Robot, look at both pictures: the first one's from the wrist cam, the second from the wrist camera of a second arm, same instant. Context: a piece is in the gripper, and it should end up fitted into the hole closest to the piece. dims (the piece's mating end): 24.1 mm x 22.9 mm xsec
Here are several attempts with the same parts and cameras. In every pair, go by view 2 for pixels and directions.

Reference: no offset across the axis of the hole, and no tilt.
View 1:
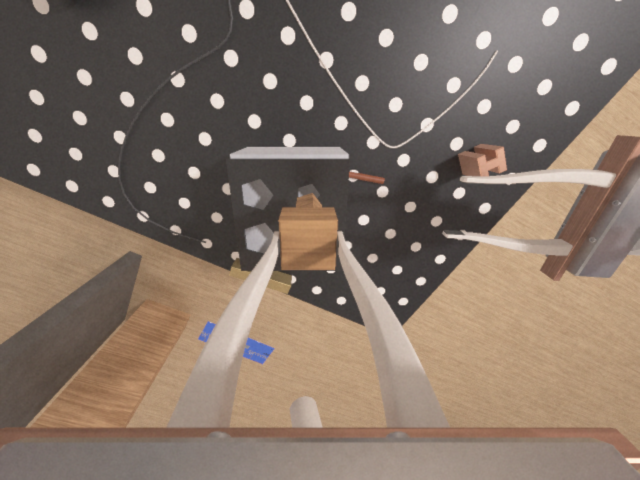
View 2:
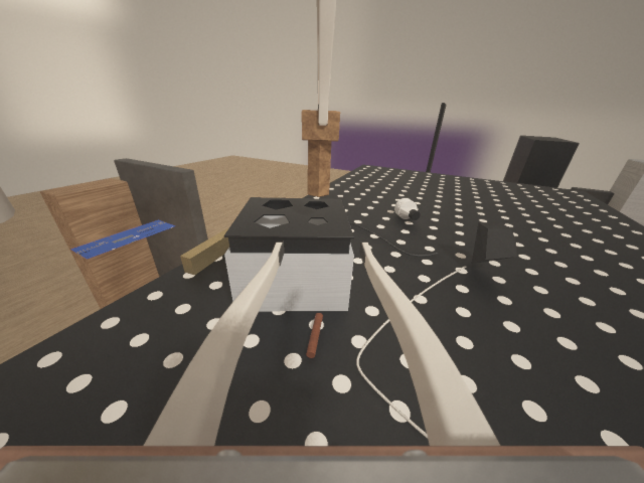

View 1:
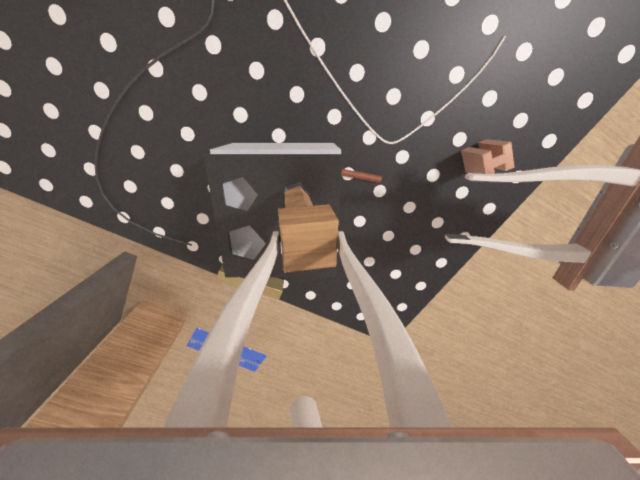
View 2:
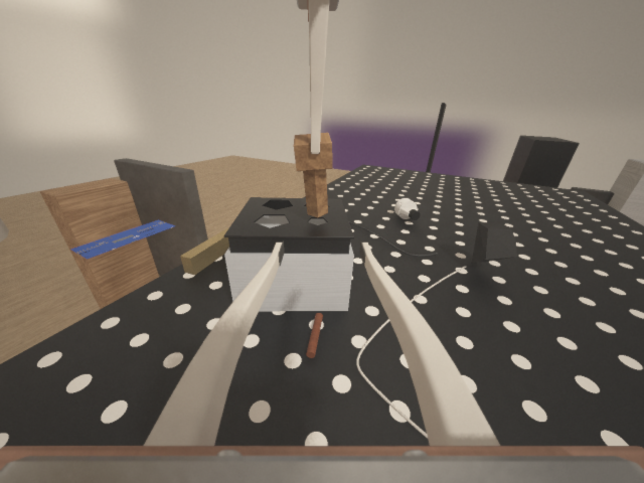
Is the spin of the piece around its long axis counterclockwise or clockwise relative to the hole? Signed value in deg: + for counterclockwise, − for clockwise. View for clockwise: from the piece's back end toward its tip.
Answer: 1
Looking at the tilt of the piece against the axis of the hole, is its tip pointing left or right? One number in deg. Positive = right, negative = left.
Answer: 5

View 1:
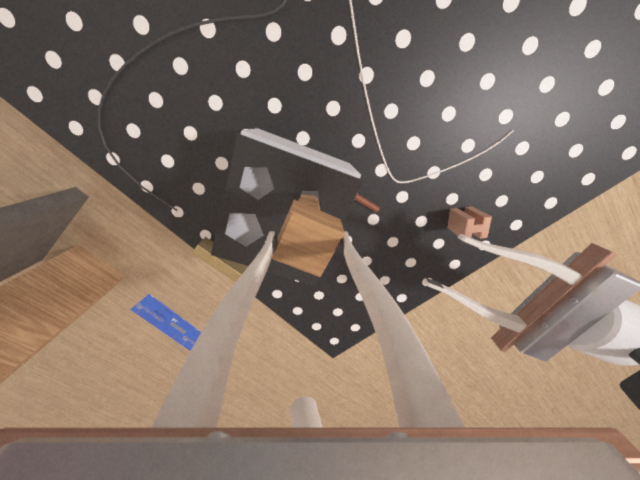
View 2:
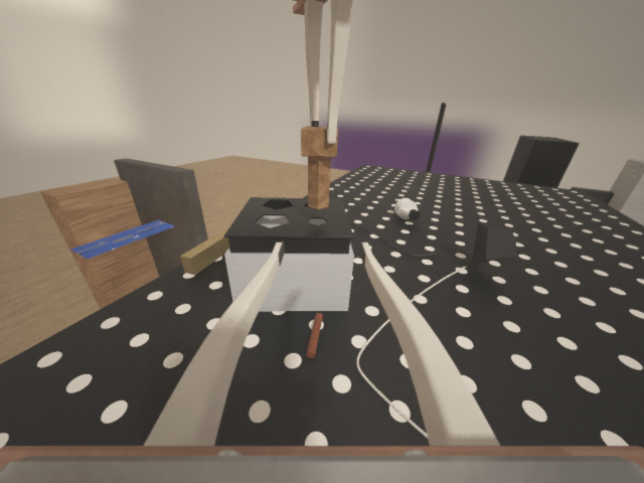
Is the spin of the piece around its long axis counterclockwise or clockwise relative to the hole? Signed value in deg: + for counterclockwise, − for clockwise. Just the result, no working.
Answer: -4
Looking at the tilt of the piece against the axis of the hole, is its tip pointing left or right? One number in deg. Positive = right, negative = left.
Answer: 0

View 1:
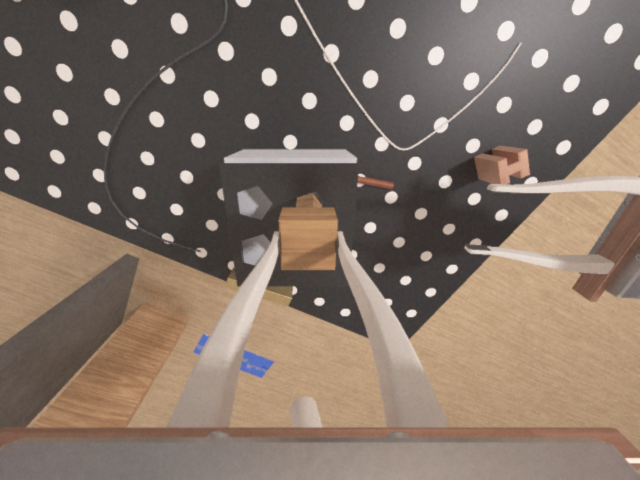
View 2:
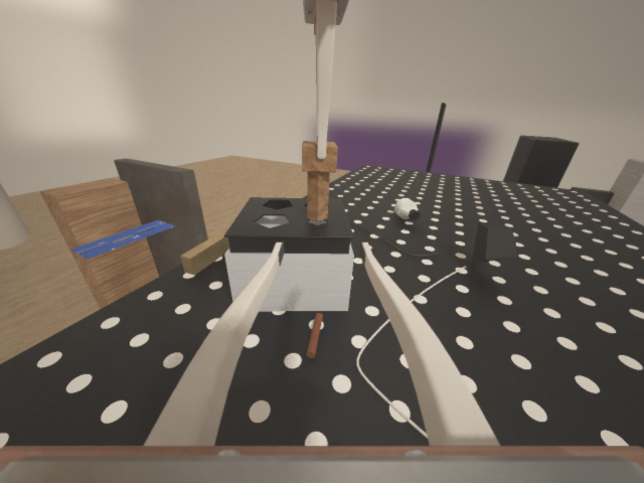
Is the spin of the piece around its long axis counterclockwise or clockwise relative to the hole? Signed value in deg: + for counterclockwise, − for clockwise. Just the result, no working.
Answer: 0
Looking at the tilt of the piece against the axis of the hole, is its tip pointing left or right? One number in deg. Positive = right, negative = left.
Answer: 0

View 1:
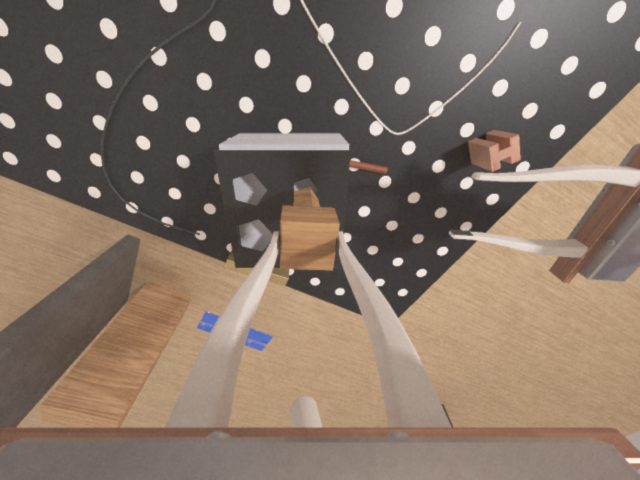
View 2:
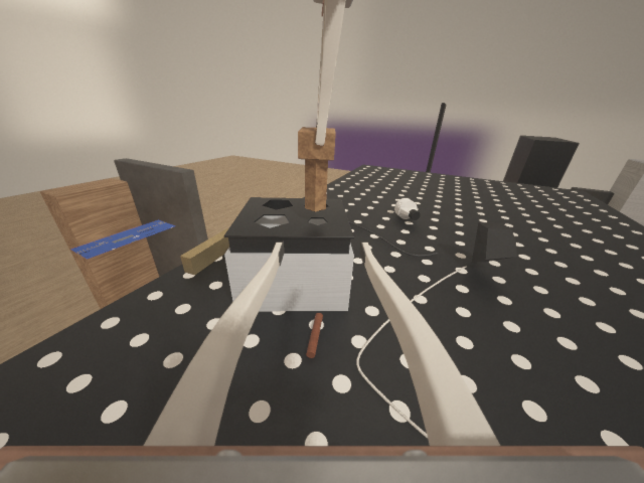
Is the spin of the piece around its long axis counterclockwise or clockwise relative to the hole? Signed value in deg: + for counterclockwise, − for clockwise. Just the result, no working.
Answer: -4
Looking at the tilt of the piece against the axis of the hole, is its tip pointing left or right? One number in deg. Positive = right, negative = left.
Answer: 0
